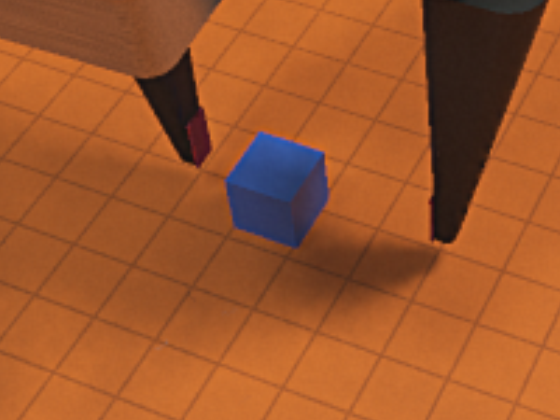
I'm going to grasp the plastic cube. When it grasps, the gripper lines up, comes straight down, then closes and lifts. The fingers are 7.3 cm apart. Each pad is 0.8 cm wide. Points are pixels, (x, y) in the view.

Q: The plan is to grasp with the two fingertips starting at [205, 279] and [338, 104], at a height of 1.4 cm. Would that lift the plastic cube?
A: Yes
